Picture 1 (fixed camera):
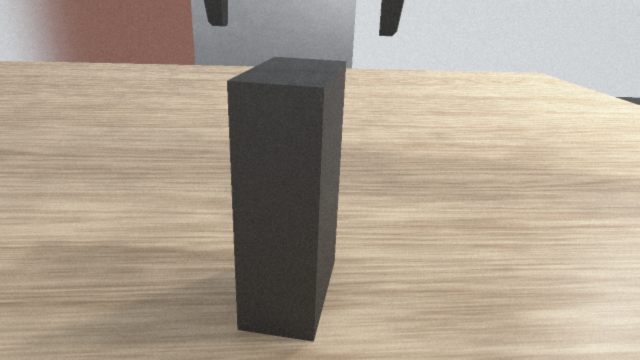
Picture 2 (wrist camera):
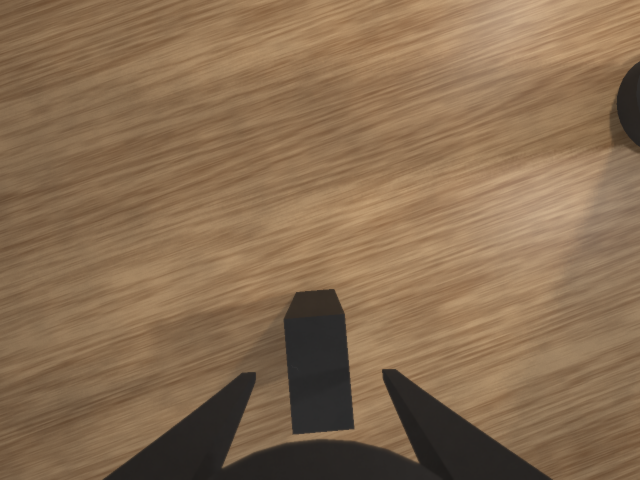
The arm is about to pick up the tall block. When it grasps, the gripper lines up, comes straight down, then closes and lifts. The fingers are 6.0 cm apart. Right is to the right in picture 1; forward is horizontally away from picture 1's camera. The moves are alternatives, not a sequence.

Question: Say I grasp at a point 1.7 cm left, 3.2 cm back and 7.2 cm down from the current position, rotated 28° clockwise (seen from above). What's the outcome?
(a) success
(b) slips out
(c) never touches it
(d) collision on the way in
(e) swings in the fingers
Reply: b

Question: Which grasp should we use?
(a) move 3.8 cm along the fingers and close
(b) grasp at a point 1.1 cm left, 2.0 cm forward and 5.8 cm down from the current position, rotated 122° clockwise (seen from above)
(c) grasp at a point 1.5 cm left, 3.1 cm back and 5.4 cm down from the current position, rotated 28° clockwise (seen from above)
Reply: (a)

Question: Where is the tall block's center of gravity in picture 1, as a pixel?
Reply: (293, 192)

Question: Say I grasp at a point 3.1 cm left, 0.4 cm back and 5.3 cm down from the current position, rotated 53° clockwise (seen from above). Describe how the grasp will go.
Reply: A finger hits the tall block on the way in.

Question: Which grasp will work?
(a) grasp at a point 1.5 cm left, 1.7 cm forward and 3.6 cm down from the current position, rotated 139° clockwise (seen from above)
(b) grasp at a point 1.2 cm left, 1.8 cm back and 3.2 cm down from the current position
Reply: (b)

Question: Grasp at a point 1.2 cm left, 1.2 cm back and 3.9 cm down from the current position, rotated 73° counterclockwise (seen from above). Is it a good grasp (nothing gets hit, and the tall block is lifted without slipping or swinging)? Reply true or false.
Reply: false

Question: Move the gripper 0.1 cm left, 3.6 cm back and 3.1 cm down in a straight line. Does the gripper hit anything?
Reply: No

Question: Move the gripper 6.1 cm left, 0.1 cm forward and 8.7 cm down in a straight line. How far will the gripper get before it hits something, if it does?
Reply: About 2.5 cm

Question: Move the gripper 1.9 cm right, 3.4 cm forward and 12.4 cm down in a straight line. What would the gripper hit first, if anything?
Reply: The tall block
